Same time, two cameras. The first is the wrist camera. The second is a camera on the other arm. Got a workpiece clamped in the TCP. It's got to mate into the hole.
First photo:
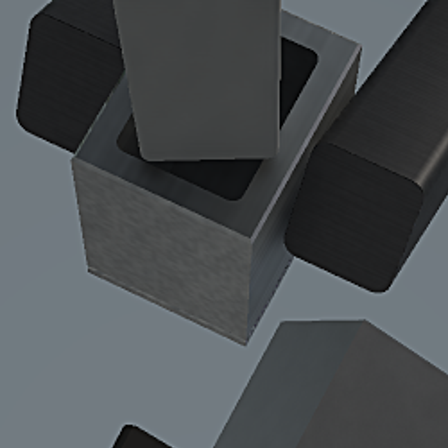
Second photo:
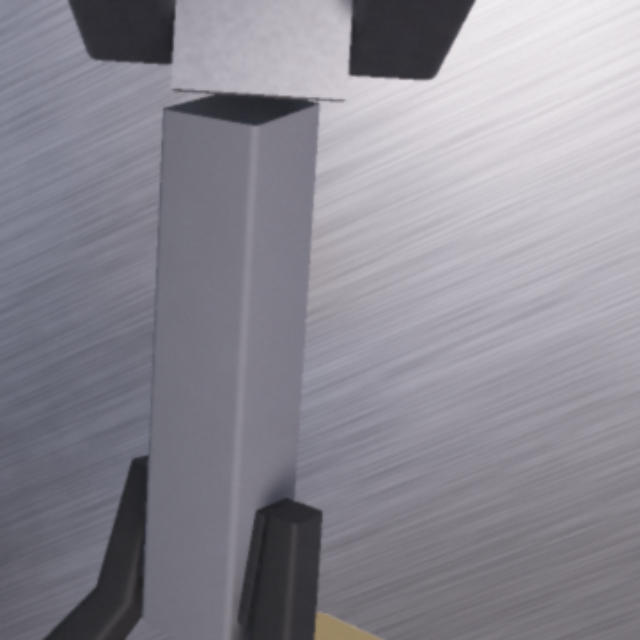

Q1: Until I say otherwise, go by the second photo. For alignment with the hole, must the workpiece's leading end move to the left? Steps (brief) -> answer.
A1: Tip at (244, 105), hole at (258, 87)
Gap along the axis ≈ 2.5 mm
Pushed straight in, it lands at (245, 87)
Its miss has a component of 12.9 px to the left
Scale that way ≈ 7.12 px/mm
Offset = 12.9 / 7.12 = 1.8 mm
Answer: no

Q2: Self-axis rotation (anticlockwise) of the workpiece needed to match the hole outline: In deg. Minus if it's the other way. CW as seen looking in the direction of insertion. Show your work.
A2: Across its tip, its midline runs from (199, 98) to (292, 113)
Matched to the hole, that would run from (191, 102) to (297, 108)
So it's rolled about 28° anticlockwise
Answer: -28

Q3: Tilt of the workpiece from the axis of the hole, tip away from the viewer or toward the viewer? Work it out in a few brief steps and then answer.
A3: Tip at (244, 105)
50 mm back along its center line: (226, 439)
If it were straight, that would be at (223, 457)
The difference has a component of 16.9 px away from the viewer
At about 3.58 px/mm, that's 16.9 / 3.58 = 4.7 mm
Its back end leans asin(4.7 / 50) = 5° that way, so its tip points toward the viewer
Answer: toward

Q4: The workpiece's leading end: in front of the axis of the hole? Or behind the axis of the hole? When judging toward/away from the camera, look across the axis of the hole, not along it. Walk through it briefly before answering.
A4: The second photo: tip at (244, 105), hole at (258, 87)
The first photo: tip at (208, 72), hole at (218, 100)
Let g be the gap along the axis, d the offset away from the second photo's camera, and s the offset to the right in the second photo
s ≈ -1.8 mm
In the second photo it looks 2.6 mm out along the axis: 1.0 g - 0.09 d = 2.6
In the first photo it looks 2.9 mm out along the axis: 0.52 g - 0.77 d - 0.38 s = 2.9
Solving: g = 2.5 mm, d = -1.2 mm
Answer: in front
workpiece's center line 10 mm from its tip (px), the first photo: (205, 25)
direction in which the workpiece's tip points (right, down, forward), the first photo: [0.03, 0.19, 0.98]
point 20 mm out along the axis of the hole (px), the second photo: (250, 228)
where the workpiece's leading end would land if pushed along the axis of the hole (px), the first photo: (208, 84)

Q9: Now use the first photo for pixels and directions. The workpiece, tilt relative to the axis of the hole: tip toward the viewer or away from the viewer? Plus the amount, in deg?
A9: 5 degrees away

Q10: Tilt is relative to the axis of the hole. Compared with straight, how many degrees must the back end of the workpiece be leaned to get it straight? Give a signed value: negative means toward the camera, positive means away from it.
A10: +5°

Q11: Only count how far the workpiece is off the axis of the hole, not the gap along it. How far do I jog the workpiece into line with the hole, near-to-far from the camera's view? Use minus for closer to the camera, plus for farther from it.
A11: -1.9 mm

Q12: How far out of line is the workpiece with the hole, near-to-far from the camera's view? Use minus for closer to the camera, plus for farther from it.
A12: +1.9 mm

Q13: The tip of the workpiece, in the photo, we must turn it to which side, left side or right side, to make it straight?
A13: left

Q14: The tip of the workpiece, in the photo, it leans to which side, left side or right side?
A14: right
